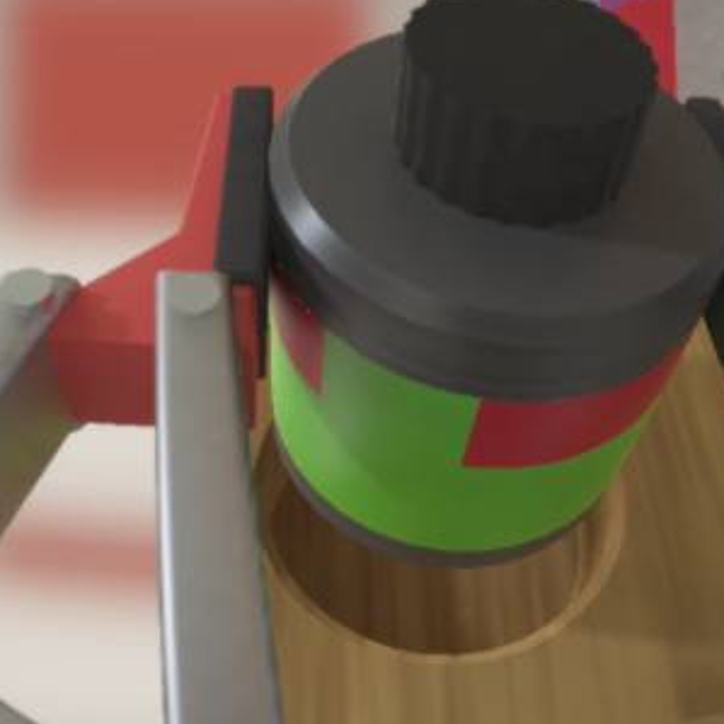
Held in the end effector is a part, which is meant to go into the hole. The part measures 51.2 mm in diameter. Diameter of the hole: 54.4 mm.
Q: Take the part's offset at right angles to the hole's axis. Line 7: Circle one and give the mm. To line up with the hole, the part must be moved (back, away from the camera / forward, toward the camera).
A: Forward, toward the camera, 5.0 mm
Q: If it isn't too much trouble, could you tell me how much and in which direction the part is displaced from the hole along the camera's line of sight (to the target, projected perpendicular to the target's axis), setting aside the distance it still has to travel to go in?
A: 5.0 mm away from the camera
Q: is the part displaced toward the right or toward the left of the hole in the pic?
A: toward the left
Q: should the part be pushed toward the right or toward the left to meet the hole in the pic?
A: toward the right
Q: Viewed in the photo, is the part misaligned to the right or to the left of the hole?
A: Left
